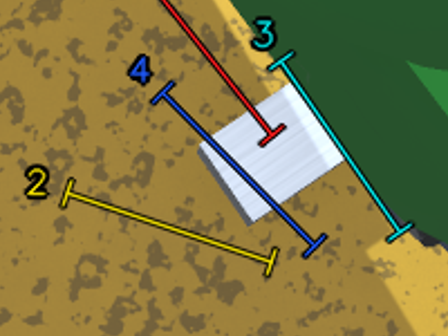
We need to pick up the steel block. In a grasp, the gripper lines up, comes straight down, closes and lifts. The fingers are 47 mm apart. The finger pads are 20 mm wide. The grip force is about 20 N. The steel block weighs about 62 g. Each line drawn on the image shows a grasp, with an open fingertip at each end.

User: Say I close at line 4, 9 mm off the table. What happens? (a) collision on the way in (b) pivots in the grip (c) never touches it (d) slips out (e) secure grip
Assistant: e
